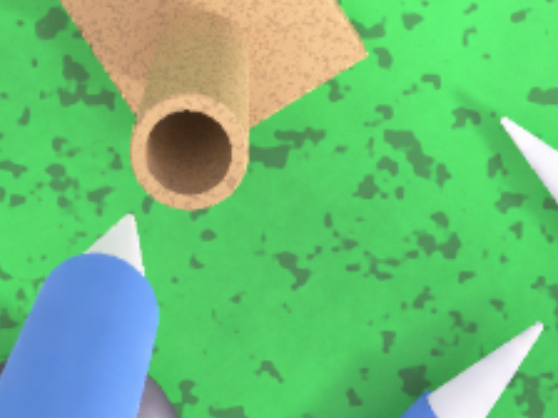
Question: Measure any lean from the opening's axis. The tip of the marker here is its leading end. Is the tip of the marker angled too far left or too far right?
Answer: Too far right
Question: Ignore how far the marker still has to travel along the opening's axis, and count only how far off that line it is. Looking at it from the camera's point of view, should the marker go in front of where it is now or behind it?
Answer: behind
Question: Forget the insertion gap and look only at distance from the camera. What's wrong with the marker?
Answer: Too close to the camera.
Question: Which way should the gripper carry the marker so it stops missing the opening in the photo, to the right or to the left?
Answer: It should carry it to the right.
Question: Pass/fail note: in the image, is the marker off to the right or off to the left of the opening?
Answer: Off to the left
